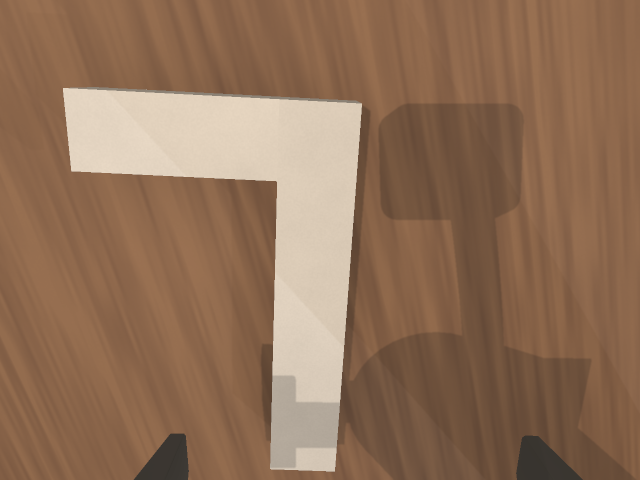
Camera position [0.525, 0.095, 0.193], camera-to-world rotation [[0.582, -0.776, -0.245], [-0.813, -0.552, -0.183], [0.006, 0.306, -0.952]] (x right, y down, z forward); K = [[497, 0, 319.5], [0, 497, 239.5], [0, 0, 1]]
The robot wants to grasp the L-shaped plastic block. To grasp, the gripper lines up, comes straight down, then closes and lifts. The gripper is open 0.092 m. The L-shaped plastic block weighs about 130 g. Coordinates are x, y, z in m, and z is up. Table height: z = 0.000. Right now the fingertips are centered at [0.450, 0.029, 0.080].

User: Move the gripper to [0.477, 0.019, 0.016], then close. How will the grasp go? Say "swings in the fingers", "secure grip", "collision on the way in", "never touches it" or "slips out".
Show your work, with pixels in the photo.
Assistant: Open fingertips: [286, 301] and [521, 303]
Their height above the table: 0.016 m
Way in: a finger hits the L-shaped plastic block at [285, 295].
Answer: collision on the way in
